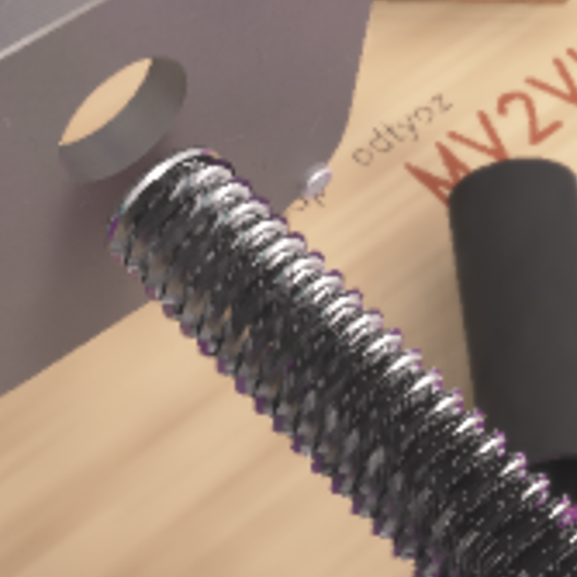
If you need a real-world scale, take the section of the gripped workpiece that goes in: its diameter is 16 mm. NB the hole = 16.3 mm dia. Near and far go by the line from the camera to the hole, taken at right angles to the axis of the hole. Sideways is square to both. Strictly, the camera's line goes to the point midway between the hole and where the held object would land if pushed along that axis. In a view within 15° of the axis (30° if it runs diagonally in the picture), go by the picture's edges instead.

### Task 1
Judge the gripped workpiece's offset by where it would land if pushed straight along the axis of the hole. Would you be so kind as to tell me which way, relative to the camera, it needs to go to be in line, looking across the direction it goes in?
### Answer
Toward the camera

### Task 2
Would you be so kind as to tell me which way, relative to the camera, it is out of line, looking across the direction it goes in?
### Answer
Away from the camera

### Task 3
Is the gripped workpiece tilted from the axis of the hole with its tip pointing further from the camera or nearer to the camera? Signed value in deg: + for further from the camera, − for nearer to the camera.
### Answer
-1

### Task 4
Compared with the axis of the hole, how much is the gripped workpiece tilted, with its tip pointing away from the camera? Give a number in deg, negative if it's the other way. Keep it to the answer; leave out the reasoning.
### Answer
-1

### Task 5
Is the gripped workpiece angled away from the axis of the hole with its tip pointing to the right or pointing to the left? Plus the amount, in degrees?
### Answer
2° left

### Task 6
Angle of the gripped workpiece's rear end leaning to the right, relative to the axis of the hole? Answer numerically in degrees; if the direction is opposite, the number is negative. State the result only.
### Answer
+2

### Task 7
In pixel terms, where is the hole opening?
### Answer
x=124, y=121

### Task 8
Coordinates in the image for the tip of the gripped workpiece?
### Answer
x=159, y=199

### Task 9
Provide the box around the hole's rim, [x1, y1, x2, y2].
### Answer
[59, 56, 187, 182]

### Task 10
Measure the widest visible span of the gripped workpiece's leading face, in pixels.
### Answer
138

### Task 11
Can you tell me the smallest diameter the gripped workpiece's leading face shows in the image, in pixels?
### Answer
60

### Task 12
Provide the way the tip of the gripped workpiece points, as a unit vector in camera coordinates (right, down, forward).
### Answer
[-0.64, -0.68, 0.35]

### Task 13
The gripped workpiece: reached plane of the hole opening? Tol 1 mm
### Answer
no

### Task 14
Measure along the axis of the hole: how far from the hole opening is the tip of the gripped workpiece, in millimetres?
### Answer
6 mm

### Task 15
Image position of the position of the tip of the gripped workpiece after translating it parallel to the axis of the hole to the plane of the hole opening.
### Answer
x=126, y=164

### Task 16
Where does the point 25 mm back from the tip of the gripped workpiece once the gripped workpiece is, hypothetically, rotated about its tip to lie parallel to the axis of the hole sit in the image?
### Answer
x=313, y=367
